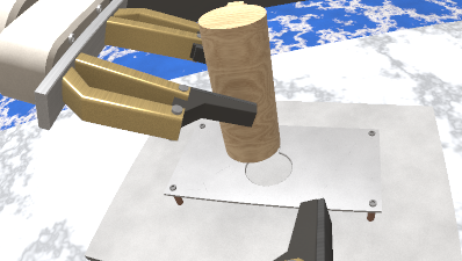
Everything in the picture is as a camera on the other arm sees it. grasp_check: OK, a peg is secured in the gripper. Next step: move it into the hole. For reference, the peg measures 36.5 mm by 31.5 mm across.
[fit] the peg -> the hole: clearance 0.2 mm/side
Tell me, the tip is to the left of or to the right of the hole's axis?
Left

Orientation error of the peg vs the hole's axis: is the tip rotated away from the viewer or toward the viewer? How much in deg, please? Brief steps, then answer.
If it were straight, the peg would be seen about 48° from end-on
It's seen about 50° from end-on
Its back end leans 50 - 48 = 2° away from the viewer, so its tip points toward the viewer
Answer: 2 degrees toward

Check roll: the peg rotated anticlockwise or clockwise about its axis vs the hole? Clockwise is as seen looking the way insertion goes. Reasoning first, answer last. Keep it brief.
Across its tip, its midline runs from (226, 146) to (280, 141)
Matched to the hole, that would run from (227, 142) to (279, 145)
So it's rolled about 12° anticlockwise
Answer: Anticlockwise

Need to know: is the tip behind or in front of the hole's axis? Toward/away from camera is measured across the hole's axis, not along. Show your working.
Tip at (252, 143), hole at (268, 167)
Gap along the axis ≈ 39.9 mm
Pushed straight in, it lands at (262, 188)
Its miss has a component of 19.7 px toward the viewer
Scale that way ≈ 1.12 px/mm
Offset = 19.7 / 1.12 = 17.6 mm
Answer: In front

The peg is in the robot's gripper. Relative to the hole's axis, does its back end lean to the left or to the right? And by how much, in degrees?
1 degree right

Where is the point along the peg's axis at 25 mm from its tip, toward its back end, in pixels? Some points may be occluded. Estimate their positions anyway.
(246, 107)

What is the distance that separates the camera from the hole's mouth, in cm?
24.6 cm

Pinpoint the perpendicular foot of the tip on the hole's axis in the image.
(260, 122)

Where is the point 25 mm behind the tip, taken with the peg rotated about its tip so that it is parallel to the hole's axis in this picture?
(246, 109)
